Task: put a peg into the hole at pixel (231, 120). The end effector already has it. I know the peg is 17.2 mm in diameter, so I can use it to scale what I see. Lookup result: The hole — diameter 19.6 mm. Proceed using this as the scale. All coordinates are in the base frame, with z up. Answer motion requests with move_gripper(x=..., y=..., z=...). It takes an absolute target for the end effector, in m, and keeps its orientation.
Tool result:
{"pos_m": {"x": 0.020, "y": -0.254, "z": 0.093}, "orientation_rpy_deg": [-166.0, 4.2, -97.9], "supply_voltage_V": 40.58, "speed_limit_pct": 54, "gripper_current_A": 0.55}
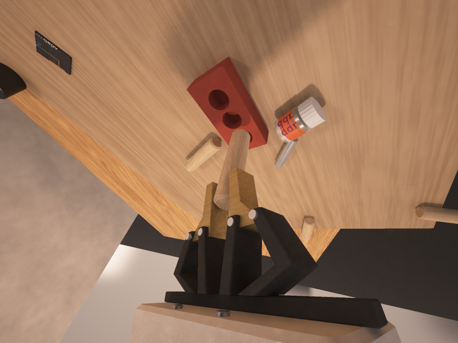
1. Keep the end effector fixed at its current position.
move_gripper(x=0.020, y=-0.254, z=0.093)
